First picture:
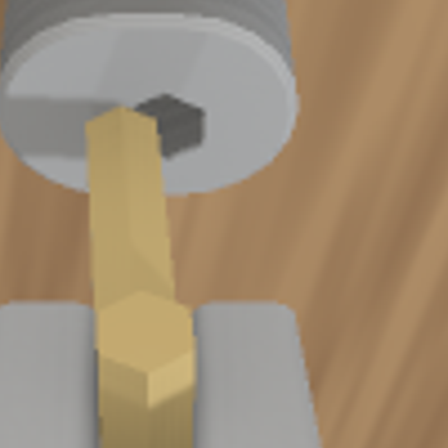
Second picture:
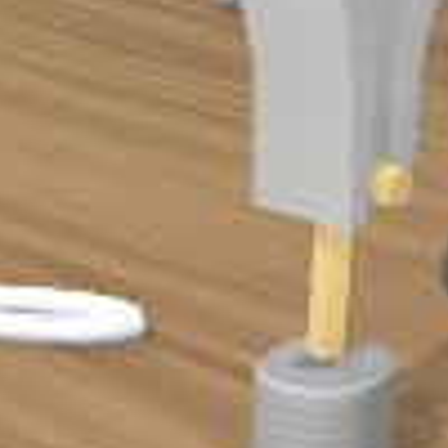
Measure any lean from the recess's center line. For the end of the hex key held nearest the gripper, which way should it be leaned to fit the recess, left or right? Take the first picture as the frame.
left
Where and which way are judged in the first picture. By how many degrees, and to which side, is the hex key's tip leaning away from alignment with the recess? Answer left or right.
4 degrees, left
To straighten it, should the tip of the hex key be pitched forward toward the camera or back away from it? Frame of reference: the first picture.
The tip should be pitched forward toward the camera.
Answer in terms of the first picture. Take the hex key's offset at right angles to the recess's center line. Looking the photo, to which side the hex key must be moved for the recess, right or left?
Right
